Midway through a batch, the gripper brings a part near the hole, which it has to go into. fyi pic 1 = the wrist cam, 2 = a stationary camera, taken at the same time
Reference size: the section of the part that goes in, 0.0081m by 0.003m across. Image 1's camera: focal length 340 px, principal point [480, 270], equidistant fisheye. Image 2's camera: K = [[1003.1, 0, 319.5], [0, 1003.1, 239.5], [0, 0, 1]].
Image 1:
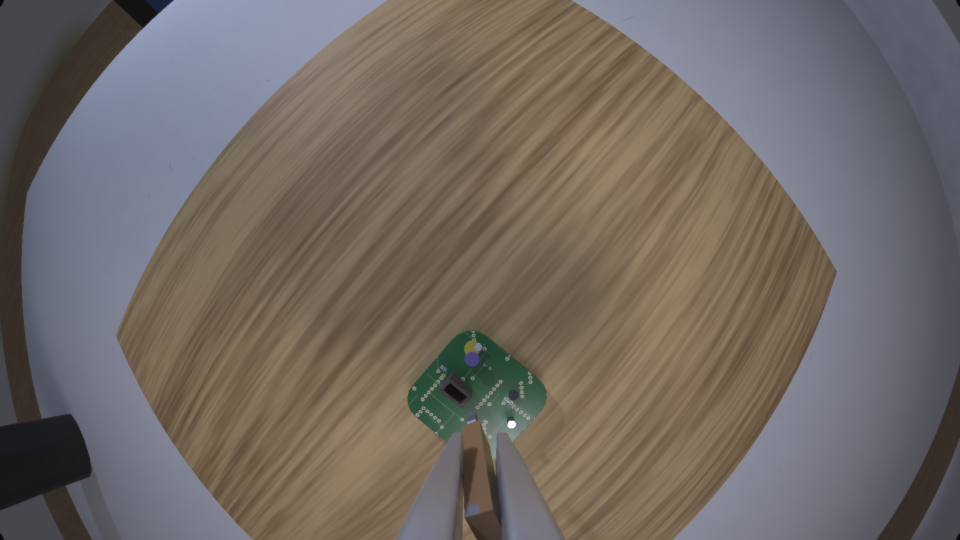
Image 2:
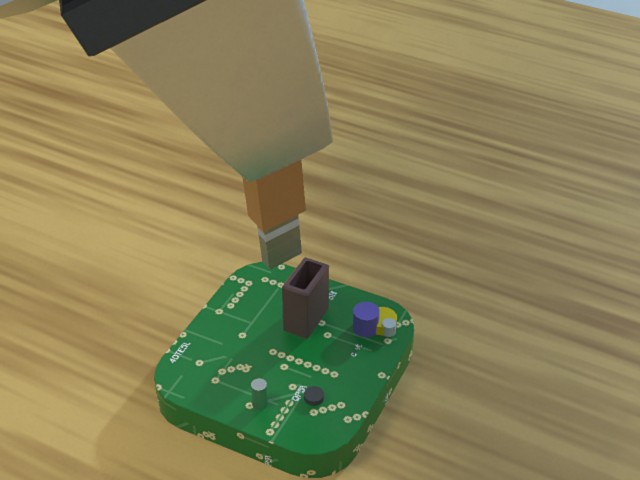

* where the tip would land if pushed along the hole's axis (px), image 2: [283, 303]
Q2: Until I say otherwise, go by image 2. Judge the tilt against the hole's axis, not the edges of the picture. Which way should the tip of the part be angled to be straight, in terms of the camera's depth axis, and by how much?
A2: Toward the camera, 5°
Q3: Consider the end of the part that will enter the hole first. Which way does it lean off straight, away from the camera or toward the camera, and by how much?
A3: Away from the camera, 5°
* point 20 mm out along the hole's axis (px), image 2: [305, 205]
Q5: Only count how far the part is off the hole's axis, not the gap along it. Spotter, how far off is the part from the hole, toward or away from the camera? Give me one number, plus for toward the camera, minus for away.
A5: +9 mm
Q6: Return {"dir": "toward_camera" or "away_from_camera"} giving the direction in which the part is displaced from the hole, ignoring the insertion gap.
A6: {"dir": "toward_camera"}
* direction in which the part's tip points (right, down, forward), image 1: [-0.06, 0.04, 1.00]
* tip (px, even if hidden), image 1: [474, 420]
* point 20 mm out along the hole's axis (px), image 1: [450, 408]
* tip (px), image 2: [282, 257]
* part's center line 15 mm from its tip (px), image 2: [276, 205]
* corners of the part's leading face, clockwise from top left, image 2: [263, 261], [293, 246], [301, 253], [270, 269]
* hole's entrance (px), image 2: [305, 274]
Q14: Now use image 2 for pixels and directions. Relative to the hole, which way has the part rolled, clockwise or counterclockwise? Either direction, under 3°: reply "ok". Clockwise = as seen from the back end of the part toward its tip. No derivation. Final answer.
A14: clockwise
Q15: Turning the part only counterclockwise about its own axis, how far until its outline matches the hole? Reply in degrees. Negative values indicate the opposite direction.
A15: 30
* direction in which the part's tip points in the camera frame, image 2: [0.05, 0.71, 0.71]
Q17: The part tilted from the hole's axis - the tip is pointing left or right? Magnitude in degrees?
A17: 3° right
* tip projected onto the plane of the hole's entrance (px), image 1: [475, 410]
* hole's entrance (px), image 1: [455, 393]
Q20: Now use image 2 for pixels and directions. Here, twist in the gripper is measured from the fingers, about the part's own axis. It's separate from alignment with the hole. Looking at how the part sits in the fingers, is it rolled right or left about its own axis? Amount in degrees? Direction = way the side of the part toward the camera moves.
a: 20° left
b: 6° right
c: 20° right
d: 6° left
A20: c
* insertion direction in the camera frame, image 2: [0.00, 0.76, 0.65]
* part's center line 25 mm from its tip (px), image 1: [478, 453]
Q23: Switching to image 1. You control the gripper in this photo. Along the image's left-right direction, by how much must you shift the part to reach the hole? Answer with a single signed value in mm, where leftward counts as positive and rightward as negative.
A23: +9 mm
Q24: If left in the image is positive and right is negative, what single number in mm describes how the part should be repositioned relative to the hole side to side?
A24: +9 mm
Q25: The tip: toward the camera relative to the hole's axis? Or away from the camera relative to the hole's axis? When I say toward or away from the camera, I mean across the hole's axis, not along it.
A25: away
